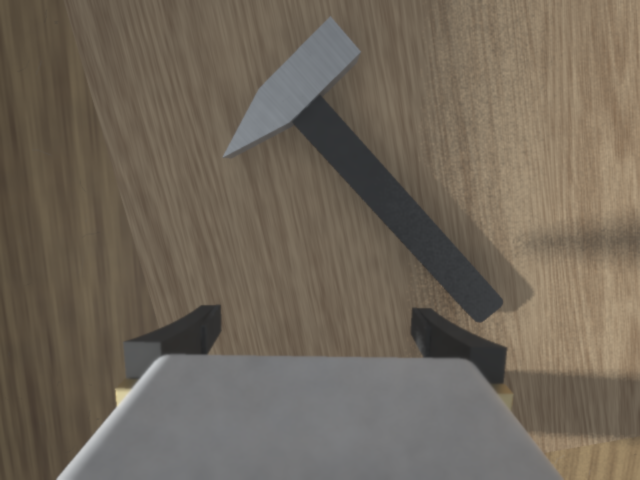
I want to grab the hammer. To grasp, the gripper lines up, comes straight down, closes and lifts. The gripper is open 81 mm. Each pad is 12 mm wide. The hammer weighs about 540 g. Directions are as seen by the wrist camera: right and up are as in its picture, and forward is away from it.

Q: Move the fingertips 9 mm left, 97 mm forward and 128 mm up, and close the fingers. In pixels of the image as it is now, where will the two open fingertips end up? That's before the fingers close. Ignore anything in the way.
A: (244, 98) and (364, 100)

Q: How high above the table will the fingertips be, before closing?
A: 6 mm

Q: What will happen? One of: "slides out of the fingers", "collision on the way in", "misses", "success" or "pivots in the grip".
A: success

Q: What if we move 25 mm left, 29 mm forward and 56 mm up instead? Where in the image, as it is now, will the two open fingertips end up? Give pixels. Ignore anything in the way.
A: (185, 195) and (347, 197)

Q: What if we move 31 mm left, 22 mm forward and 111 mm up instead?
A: (169, 79) and (337, 82)
